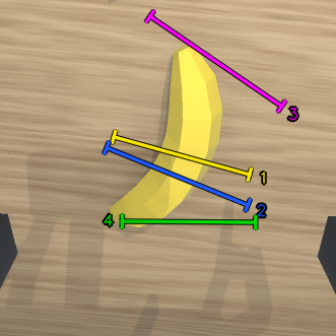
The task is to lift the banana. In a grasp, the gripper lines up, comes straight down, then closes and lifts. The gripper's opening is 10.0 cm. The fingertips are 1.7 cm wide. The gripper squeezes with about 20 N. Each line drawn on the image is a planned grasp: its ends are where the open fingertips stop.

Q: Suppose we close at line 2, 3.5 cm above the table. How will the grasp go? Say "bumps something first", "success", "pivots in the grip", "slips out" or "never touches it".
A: never touches it
